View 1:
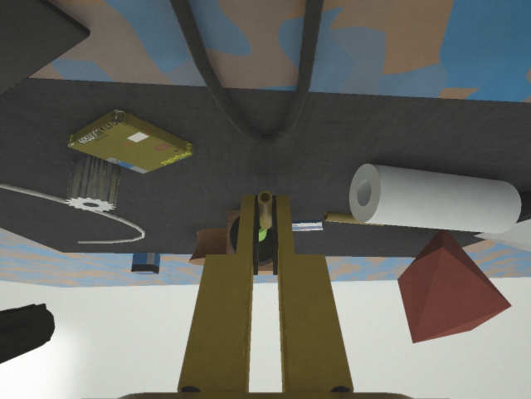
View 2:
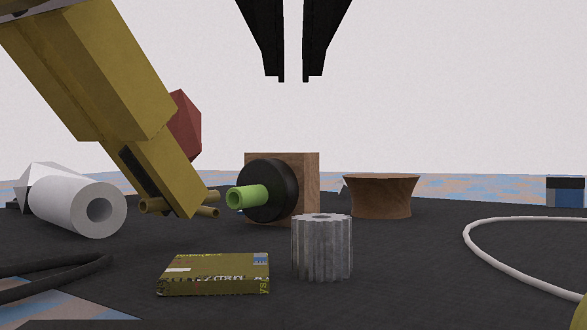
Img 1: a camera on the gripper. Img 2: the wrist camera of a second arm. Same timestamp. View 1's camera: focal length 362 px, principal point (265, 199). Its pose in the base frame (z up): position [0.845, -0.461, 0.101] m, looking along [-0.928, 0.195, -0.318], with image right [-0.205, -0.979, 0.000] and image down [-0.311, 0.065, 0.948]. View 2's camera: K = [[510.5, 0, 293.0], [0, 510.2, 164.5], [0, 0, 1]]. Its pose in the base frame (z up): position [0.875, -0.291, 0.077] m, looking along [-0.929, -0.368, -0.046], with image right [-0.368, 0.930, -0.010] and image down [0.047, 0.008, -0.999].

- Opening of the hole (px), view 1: (256, 224)
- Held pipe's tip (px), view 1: (265, 223)
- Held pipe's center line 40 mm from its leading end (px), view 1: (265, 201)
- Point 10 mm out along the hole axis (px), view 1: (256, 219)
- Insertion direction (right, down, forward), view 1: [0.00, 0.32, 0.95]
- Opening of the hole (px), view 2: (233, 198)
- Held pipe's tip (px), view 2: (215, 196)
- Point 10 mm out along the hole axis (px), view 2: (220, 200)
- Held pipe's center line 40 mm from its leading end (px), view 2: (153, 204)
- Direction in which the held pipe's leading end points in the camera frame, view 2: [0.54, -0.04, 0.84]
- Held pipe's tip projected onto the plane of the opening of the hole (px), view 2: (225, 194)
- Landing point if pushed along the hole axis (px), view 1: (265, 227)
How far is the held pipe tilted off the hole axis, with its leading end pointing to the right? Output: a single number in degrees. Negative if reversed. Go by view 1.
0
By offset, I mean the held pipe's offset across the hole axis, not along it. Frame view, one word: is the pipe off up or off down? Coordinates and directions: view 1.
down
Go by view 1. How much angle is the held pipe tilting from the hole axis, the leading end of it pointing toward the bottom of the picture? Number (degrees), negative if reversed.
0
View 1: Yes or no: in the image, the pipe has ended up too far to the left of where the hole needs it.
No
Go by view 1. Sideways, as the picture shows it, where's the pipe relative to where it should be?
Too far right
